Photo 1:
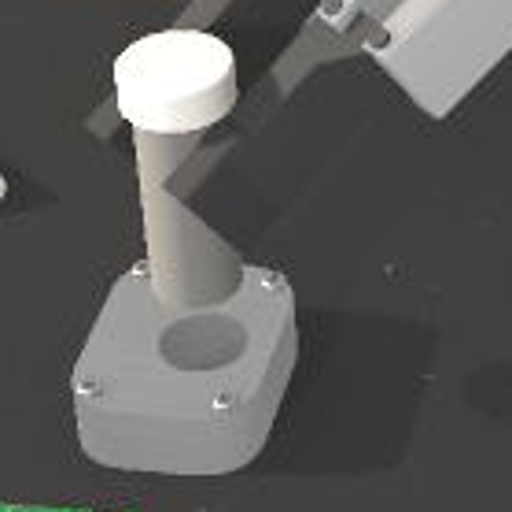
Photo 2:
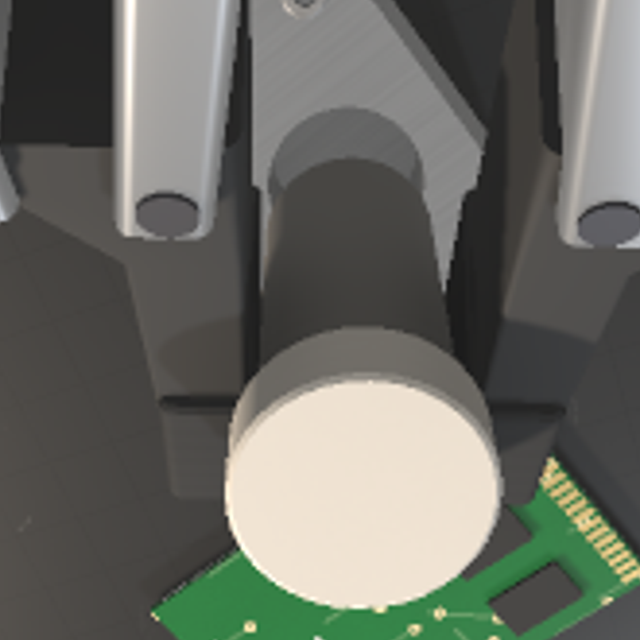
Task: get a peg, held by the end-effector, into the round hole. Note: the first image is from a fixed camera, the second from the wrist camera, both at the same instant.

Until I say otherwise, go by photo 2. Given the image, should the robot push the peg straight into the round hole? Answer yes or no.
Yes. It's lined up and straight, so push it straight in.

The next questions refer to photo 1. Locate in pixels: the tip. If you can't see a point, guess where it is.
(197, 280)

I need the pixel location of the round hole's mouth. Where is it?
(203, 342)

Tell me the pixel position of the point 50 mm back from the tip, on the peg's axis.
(177, 86)

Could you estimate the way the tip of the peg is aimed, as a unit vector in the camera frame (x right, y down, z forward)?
[-0.04, 0.83, 0.55]

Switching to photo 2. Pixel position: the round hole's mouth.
(346, 185)

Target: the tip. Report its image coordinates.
(349, 239)

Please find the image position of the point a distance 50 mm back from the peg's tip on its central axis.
(361, 463)

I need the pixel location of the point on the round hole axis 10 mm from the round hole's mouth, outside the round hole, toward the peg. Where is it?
(347, 216)

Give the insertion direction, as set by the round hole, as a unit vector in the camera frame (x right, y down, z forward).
[0.02, -0.59, 0.81]

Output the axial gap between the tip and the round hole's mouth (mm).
17.0 mm

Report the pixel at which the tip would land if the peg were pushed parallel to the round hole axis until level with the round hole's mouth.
(345, 185)

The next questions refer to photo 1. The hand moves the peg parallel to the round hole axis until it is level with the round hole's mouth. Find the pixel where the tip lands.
(203, 342)
